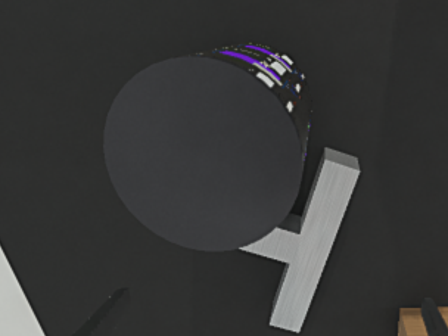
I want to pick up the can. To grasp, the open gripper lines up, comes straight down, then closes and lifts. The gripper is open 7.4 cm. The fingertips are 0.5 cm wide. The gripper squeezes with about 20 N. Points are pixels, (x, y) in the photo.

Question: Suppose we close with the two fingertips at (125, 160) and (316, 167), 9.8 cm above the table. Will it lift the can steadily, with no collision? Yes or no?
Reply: Yes
